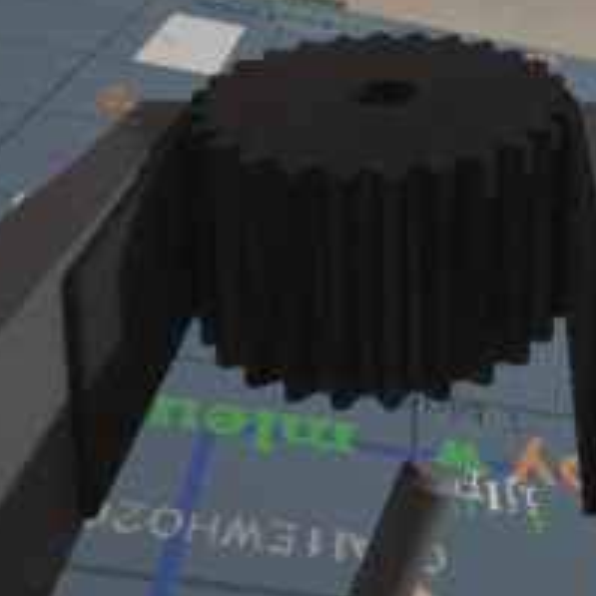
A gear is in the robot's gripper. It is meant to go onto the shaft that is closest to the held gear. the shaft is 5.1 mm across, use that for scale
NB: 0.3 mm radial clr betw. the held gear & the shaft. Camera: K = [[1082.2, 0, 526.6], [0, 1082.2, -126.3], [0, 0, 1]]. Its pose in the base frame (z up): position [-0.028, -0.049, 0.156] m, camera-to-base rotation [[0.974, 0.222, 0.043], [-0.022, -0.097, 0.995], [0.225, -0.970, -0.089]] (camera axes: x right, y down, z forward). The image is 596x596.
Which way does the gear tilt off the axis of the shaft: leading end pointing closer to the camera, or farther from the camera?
Farther
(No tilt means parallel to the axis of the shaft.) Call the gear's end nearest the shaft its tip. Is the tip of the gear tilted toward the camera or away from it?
away
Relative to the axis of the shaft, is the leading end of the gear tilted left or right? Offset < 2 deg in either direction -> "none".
Right
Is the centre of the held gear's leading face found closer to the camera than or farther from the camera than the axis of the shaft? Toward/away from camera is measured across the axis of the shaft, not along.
Farther
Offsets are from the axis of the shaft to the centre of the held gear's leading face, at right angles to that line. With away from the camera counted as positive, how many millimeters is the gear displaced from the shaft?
1 mm
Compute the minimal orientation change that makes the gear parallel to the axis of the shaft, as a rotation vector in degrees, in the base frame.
[-18, 23, -2]
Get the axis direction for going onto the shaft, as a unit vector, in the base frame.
[-0.18, -0.22, -0.96]
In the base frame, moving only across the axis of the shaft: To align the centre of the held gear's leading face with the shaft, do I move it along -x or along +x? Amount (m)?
0.009 m +x
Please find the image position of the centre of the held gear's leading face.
[386, 289]
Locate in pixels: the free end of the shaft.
[432, 468]
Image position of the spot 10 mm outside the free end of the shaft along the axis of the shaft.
[478, 353]
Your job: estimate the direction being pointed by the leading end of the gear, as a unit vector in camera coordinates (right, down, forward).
[-0.01, 0.98, 0.18]
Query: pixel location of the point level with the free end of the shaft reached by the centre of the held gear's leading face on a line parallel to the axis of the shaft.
[332, 417]
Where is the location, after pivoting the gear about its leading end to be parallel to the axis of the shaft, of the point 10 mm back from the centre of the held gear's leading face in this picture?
[431, 181]
